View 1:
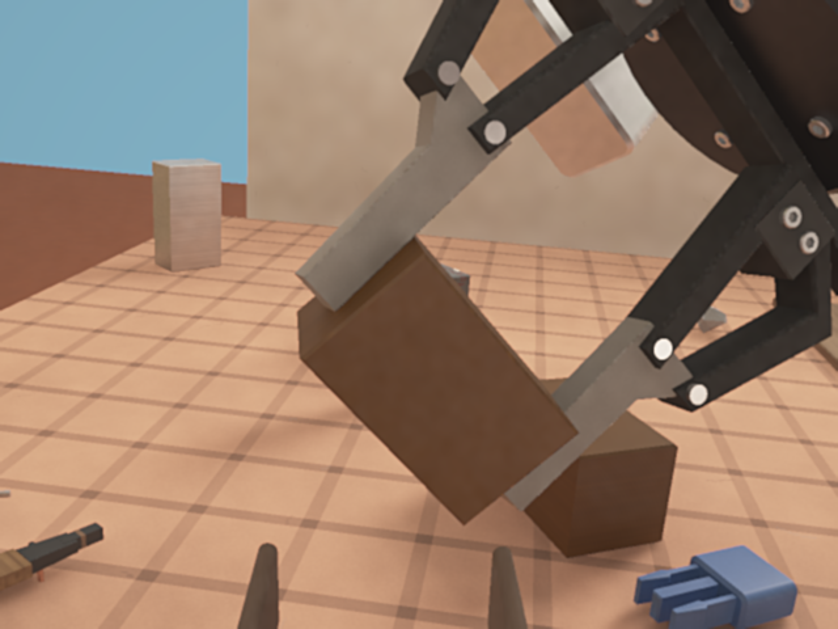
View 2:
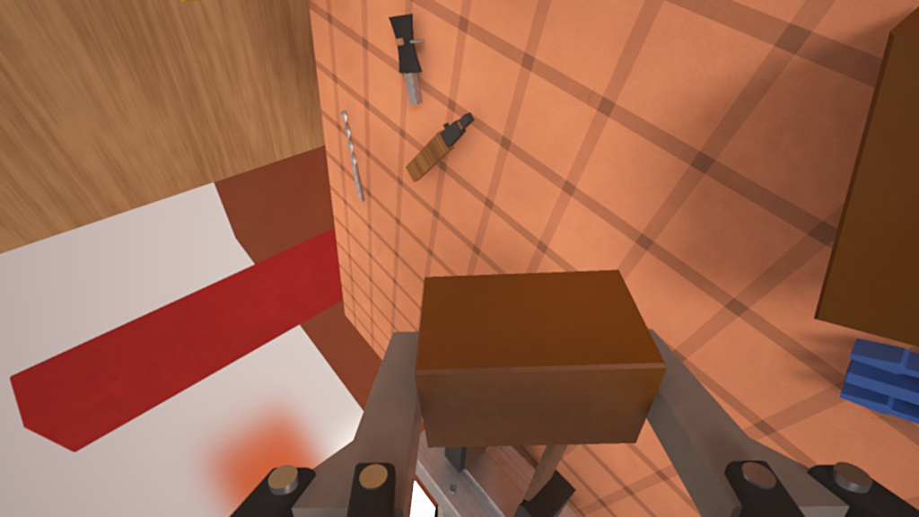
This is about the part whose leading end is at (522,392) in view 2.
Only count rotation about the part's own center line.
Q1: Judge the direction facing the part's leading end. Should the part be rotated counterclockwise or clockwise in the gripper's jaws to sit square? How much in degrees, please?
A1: 0°
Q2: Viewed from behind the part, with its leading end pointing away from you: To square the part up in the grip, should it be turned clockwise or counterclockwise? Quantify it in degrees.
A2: 0°
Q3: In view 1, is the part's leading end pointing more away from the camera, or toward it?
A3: toward
